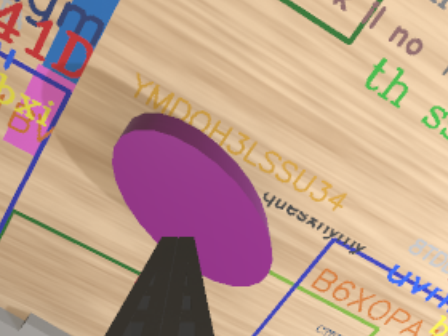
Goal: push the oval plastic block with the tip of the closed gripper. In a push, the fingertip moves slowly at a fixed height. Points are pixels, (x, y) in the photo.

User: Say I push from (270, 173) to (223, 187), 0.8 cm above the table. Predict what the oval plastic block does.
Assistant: It slides along with almost no turn.
